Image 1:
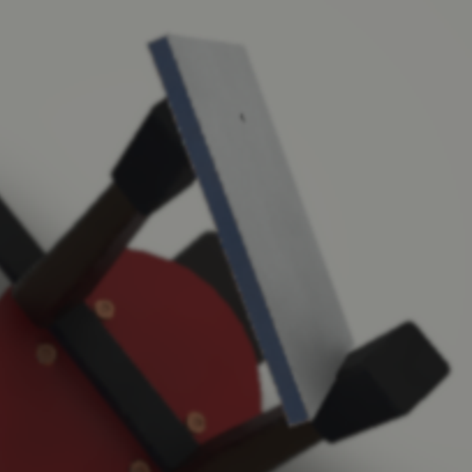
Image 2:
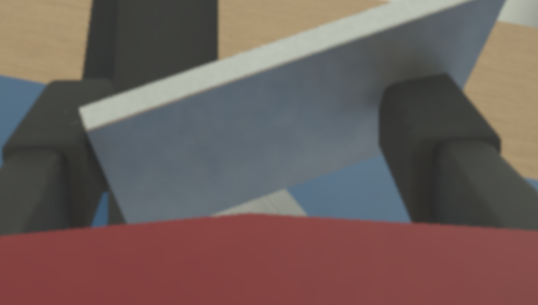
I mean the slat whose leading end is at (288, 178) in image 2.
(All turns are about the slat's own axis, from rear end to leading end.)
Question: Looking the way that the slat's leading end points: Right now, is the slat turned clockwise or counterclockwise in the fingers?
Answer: Counterclockwise
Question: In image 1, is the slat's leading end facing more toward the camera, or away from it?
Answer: Toward
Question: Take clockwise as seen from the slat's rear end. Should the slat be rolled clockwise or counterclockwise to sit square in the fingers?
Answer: Clockwise
